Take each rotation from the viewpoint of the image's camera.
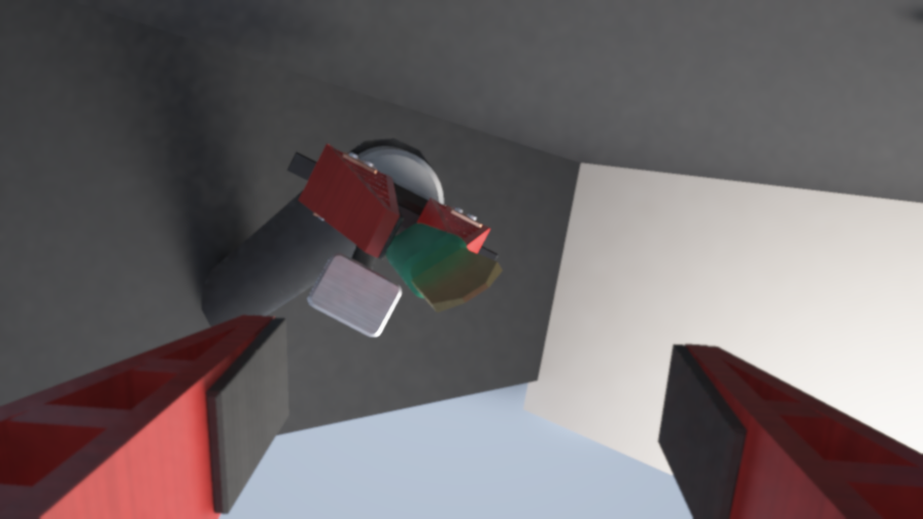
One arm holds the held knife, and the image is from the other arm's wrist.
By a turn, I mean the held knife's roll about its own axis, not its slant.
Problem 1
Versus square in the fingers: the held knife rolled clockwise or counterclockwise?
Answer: clockwise
